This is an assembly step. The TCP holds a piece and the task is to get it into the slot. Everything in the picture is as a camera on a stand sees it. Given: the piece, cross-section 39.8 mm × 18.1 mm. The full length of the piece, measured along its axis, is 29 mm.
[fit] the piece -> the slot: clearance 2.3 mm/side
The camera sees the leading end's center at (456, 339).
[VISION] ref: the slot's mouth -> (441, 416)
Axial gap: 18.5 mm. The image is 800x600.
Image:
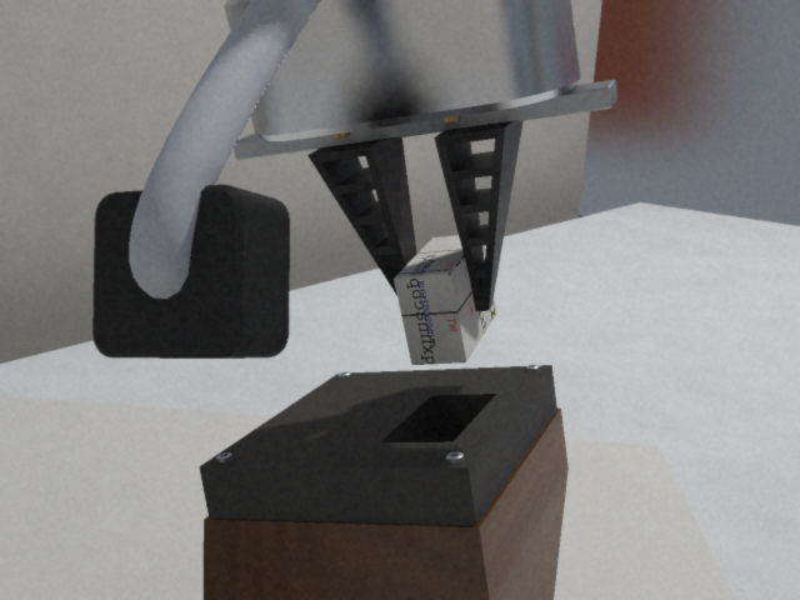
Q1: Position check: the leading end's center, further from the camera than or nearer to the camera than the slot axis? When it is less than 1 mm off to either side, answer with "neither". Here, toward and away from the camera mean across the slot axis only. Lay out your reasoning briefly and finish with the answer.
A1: Leading end at (456, 339), slot at (441, 416)
Gap along the axis ≈ 18.5 mm
Pushed straight in, it lands at (463, 393)
Its miss has a component of 20.2 px further from the camera
Scale that way ≈ 0.91 px/mm
Offset = 20.2 / 0.91 = 22.2 mm
Answer: Further

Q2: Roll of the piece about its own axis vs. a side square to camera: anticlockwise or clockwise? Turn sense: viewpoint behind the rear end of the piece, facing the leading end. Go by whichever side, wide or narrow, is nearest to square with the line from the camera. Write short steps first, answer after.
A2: Across its leading end, its midline runs from (431, 340) to (481, 337)
Square to the camera, that would run from (430, 343) to (482, 334)
So it's rolled about 20° clockwise
Answer: Clockwise

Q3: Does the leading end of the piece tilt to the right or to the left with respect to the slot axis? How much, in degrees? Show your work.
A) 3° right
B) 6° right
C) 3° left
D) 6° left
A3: Leading end at (456, 339)
20 mm back along its center line: (445, 281)
If it were straight, that would be at (448, 279)
The difference has a component of 3.0 px to the left
At about 3.12 px/mm, that's 3.0 / 3.12 = 1.0 mm
Its rear end leans asin(1.0 / 20) = 3° that way, so its leading end points to the right
Answer: A

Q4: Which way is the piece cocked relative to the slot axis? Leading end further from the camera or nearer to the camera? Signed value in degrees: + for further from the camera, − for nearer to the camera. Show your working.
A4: If it were straight, the piece would be seen about 77° from end-on
It's seen about 69° from end-on
Its rear end leans 77 - 69 = 8° nearer to the camera, so its leading end points further from the camera
Answer: 8
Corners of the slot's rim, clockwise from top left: (379, 442), (431, 395), (497, 393), (452, 442)
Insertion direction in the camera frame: [0.14, 0.97, 0.18]
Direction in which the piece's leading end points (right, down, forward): [0.19, 0.93, 0.31]
